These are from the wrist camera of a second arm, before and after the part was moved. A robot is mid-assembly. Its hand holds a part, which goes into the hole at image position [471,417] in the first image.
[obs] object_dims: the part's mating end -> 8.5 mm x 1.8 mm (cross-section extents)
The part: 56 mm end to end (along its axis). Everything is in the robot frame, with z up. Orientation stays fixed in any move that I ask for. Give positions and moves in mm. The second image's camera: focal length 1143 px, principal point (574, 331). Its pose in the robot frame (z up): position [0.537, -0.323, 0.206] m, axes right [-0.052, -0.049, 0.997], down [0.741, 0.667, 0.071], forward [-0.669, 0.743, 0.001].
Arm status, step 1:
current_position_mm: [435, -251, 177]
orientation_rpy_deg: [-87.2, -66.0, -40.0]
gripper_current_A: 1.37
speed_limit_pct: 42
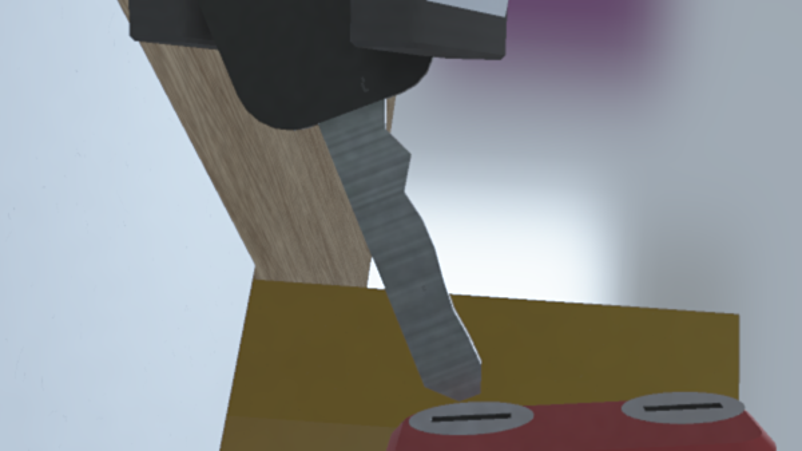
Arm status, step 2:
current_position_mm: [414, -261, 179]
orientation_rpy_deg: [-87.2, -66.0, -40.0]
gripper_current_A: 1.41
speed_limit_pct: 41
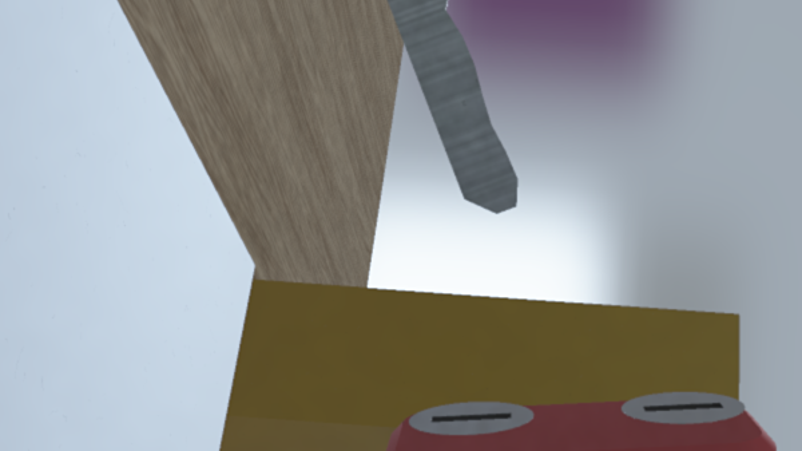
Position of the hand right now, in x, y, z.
[414, -261, 179]
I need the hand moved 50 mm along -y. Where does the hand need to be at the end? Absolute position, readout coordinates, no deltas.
[414, -311, 179]
